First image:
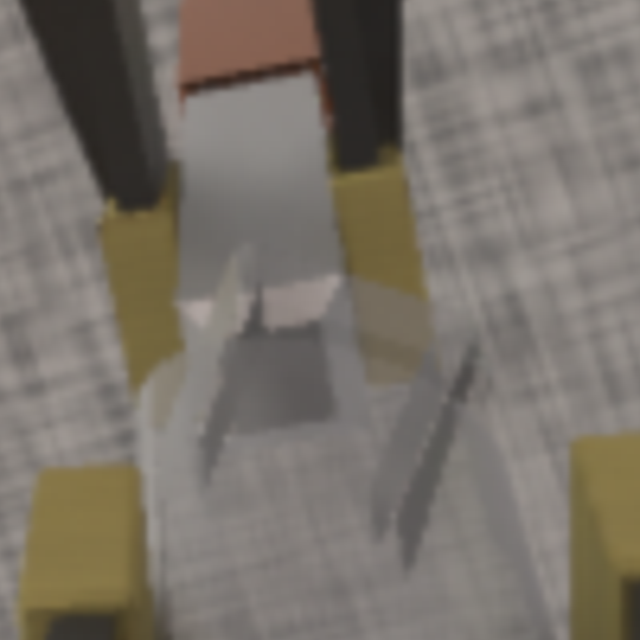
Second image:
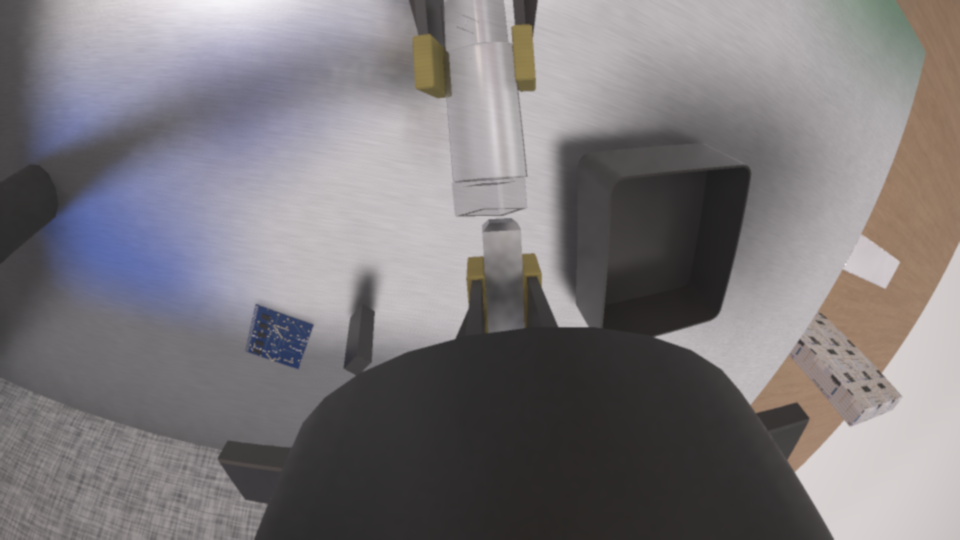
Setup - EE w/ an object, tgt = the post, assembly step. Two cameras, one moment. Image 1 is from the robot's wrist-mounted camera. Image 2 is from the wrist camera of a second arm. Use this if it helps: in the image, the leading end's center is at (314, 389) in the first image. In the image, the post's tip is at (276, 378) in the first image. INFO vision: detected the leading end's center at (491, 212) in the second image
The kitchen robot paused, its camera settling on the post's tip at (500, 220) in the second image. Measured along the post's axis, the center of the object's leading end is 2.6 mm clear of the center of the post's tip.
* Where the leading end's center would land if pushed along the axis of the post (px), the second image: (492, 220)
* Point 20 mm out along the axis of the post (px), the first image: (285, 506)
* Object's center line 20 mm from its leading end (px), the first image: (339, 530)
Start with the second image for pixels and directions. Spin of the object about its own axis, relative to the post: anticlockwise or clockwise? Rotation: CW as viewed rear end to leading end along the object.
Clockwise
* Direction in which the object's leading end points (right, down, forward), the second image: [0.09, 0.96, 0.26]
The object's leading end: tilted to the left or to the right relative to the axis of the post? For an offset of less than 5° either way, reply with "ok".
ok
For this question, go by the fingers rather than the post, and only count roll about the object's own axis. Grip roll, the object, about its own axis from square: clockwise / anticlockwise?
Clockwise
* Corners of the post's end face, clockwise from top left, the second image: (488, 219), (511, 217), (513, 221), (488, 223)
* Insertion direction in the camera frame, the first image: [-0.02, -0.40, 0.91]
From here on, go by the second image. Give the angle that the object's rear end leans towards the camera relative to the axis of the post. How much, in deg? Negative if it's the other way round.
-2
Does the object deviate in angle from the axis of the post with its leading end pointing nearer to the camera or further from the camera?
Nearer
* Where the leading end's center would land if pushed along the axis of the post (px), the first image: (313, 375)
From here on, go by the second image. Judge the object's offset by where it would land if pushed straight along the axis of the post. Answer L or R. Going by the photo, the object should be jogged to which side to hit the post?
R
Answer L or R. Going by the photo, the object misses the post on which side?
L
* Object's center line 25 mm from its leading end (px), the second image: (484, 124)
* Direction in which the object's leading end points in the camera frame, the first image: [-0.05, -0.43, 0.90]
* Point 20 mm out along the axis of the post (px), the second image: (496, 150)
